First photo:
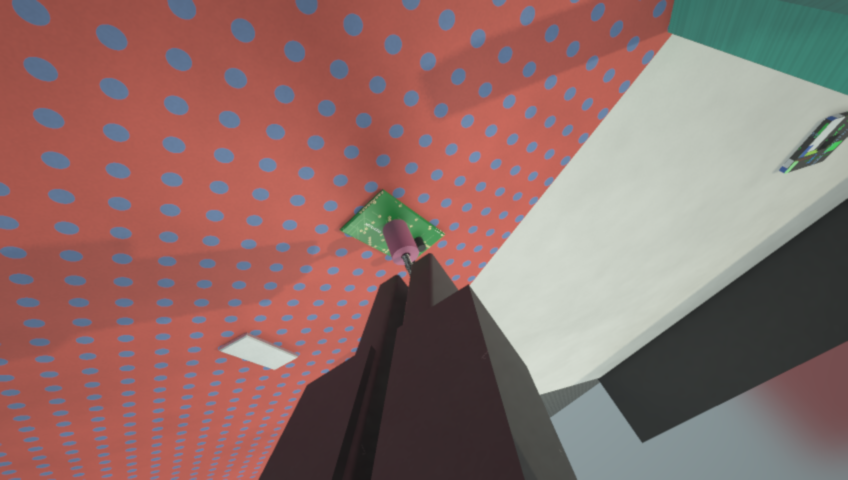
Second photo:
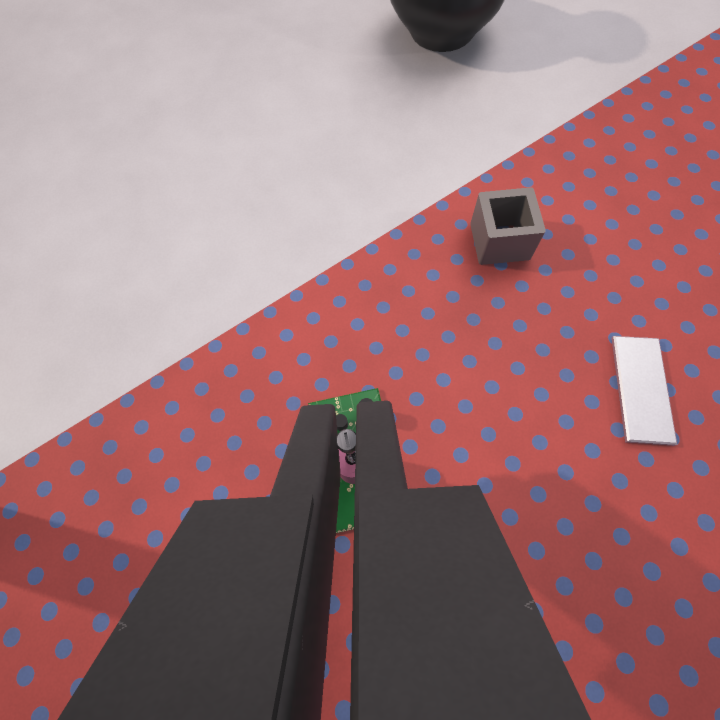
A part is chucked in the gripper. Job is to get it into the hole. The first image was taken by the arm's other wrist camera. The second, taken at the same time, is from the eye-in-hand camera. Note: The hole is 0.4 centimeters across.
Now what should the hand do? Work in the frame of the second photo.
It's lined up and straight, so push it straight in.
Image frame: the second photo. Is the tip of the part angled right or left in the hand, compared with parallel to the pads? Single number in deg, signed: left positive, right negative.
0
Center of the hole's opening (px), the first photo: (405, 255)
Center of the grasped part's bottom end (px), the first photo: (405, 256)
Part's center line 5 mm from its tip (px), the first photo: (409, 265)
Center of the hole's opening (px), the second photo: (351, 458)
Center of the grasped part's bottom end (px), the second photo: (352, 457)
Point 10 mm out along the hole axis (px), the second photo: (349, 451)
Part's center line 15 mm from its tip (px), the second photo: (349, 447)
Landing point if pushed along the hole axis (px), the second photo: (352, 457)
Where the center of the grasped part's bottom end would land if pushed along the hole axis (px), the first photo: (405, 256)
